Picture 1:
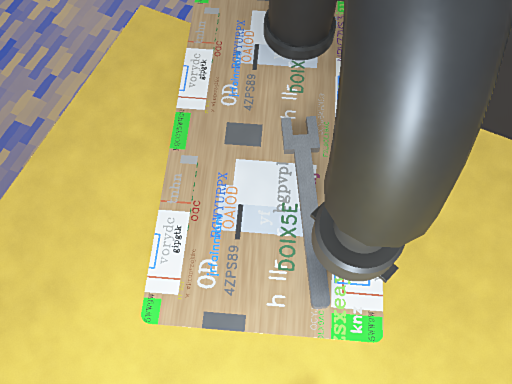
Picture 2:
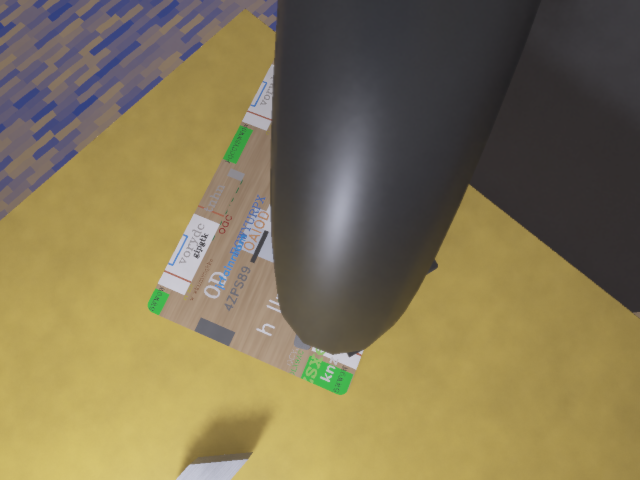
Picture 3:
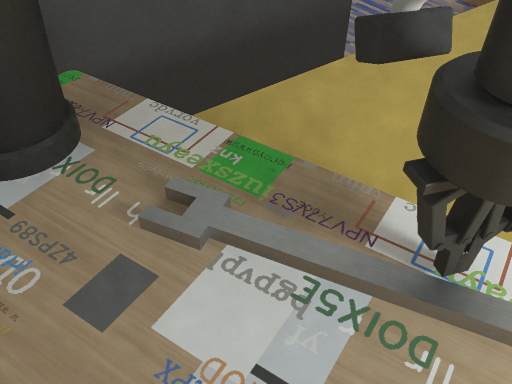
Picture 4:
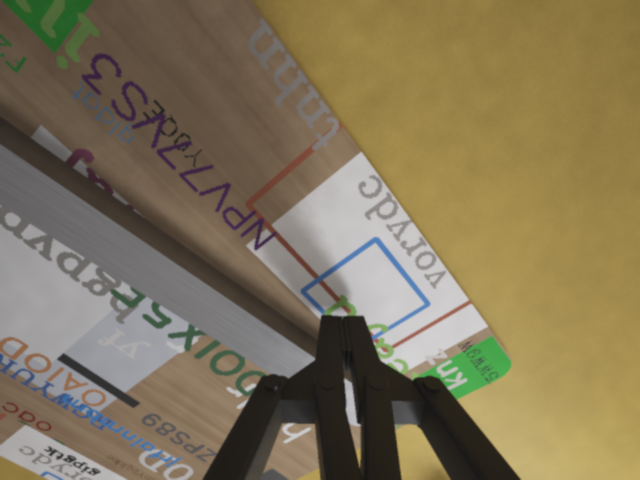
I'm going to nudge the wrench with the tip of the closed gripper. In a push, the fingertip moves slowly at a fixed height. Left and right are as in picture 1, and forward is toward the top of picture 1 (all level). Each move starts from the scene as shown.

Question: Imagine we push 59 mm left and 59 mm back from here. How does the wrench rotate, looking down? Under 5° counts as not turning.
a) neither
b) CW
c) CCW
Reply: b

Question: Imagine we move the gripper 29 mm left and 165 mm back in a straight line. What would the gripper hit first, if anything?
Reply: The wrench

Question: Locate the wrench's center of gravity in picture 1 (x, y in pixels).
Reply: [307, 197]
